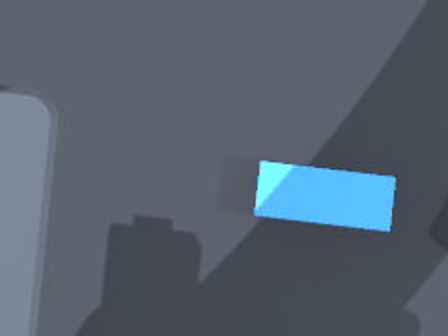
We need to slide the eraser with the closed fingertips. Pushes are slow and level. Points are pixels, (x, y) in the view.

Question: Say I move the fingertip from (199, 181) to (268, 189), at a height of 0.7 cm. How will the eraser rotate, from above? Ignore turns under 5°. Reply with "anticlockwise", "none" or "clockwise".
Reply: none
